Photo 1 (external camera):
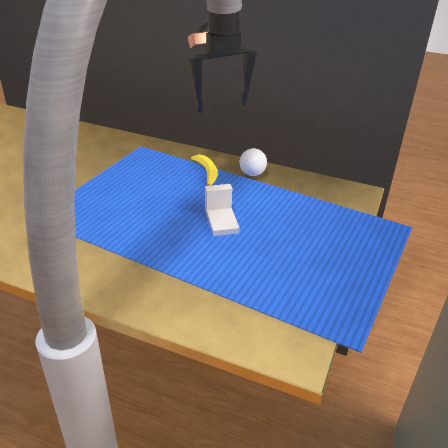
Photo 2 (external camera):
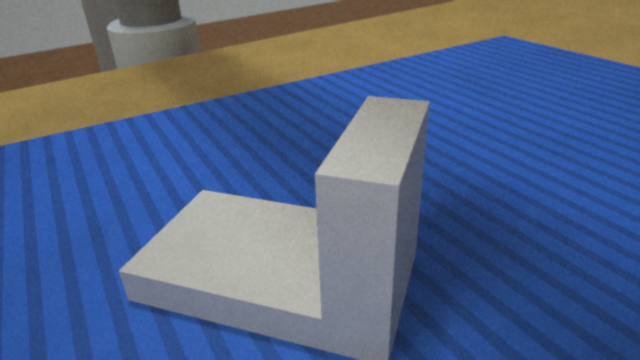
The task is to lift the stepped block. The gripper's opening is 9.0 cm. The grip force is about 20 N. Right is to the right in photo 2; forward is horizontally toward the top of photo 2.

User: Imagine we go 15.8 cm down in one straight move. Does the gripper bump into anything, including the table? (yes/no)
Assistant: no
